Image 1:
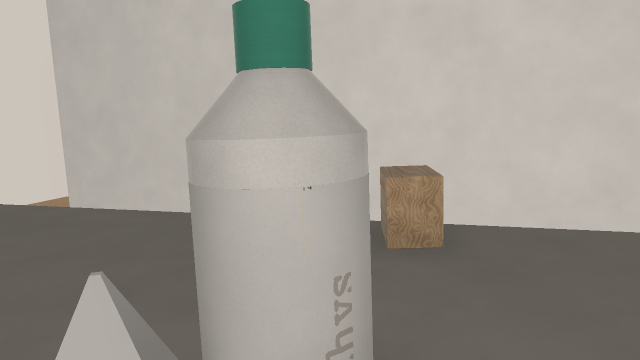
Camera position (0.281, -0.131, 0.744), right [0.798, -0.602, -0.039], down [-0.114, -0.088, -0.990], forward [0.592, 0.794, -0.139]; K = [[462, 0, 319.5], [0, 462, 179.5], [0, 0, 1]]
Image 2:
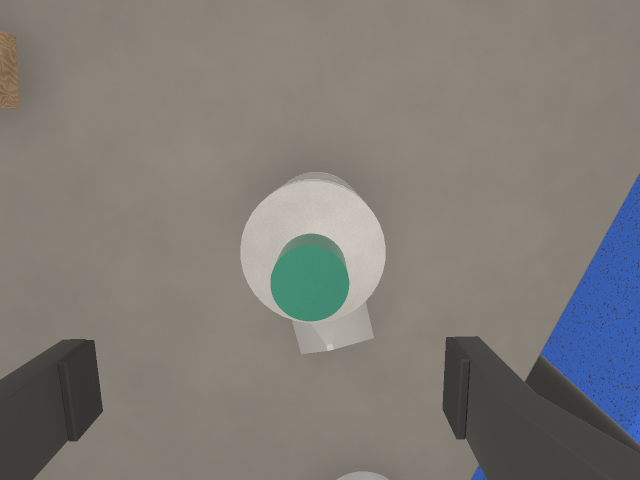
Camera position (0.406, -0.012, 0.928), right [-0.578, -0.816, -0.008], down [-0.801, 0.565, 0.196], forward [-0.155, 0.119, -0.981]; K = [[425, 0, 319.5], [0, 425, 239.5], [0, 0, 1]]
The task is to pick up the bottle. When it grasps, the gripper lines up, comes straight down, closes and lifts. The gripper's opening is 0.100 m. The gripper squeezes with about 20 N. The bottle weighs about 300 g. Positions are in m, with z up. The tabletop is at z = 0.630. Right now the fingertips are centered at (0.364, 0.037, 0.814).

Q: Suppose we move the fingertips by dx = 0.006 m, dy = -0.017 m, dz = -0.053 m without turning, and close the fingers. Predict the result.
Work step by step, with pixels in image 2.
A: Open fingertips: (188, 275) and (435, 273)
Their height above the table: 0.132 m
Way in: clear.
The fingers overlap it by 0.022 m from their tips.
Width at the pads: 0.027 m
Once gripped, the pads press on it head-on.
Weight: about 300 g
Center of mass: (314, 236), 0.004 m horizontally from the middle of where it's gripped
The pads can hold that.
Answer: It's held firmly, and lifts cleanly.
